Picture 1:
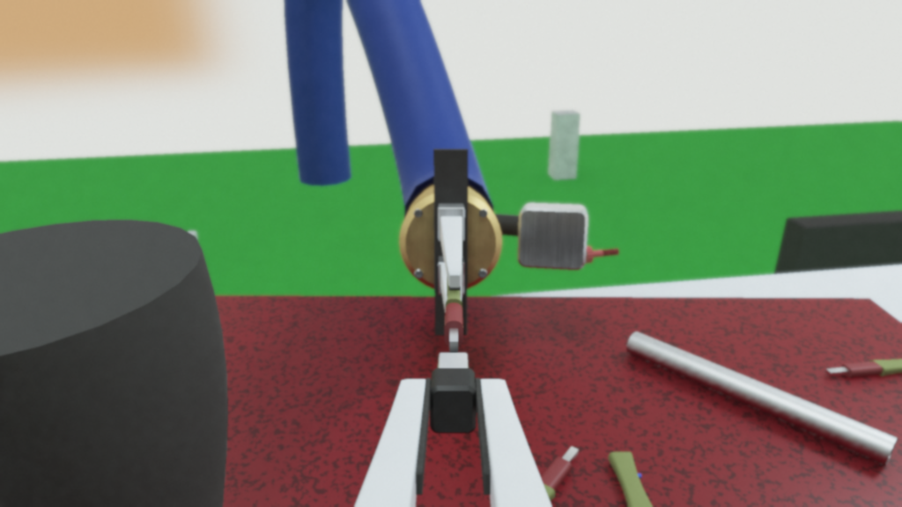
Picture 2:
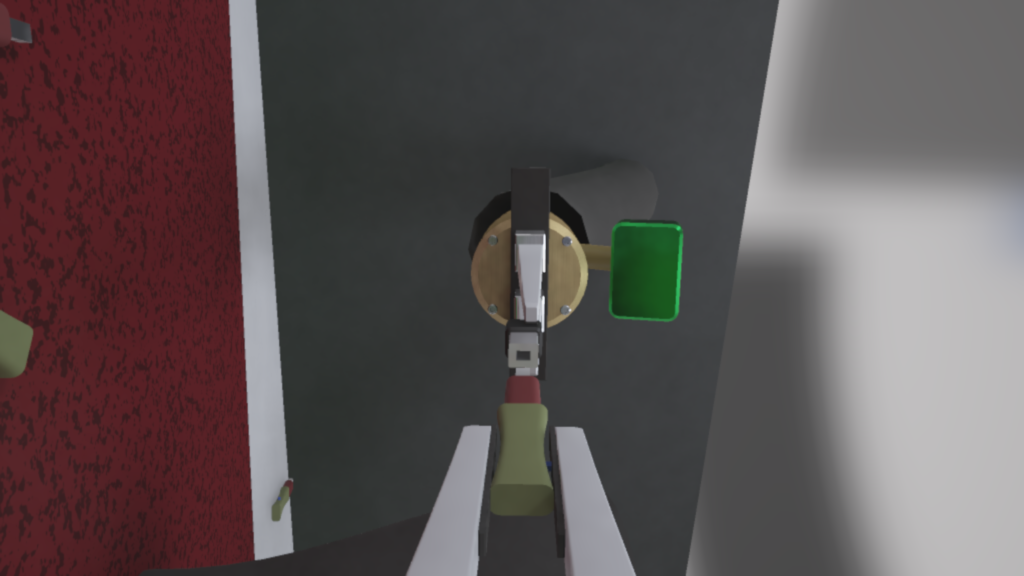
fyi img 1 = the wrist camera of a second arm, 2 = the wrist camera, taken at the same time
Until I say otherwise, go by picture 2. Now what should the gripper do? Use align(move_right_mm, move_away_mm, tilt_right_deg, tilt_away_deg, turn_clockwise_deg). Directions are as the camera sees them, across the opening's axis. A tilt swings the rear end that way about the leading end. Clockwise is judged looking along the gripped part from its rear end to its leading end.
align(0.1, 0.2, 0, 0, 0)
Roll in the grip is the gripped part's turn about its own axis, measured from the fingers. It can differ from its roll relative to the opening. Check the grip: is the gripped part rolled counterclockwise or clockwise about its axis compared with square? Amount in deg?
0 deg
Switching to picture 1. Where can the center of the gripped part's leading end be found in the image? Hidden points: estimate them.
(453, 347)
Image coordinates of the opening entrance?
(453, 368)
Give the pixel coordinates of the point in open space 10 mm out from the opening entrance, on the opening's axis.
(453, 354)
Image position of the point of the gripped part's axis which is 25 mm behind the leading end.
(453, 319)
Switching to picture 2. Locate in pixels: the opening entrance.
(523, 355)
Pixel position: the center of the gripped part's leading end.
(522, 372)
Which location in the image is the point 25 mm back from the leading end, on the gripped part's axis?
(522, 406)
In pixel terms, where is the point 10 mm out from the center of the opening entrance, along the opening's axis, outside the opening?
(523, 366)
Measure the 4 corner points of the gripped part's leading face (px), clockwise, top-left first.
(515, 367), (529, 367), (529, 376), (515, 376)
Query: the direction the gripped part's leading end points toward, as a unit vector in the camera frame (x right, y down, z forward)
[0.02, -0.20, 0.98]
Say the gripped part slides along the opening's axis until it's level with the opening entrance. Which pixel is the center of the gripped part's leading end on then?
(523, 354)
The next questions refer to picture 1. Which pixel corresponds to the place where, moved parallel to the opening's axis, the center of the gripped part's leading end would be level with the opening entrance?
(453, 368)
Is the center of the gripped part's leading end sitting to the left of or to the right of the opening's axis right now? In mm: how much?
0.2 mm right
